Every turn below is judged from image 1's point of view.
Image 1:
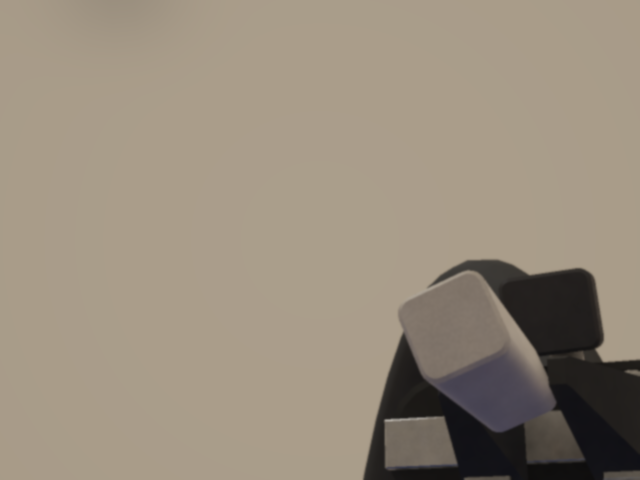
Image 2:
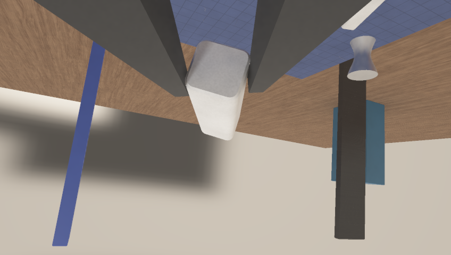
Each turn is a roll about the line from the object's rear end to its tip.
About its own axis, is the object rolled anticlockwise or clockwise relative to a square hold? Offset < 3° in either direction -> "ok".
anticlockwise
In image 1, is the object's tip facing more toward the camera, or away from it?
toward
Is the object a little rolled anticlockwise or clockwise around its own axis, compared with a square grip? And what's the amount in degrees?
anticlockwise, 21°
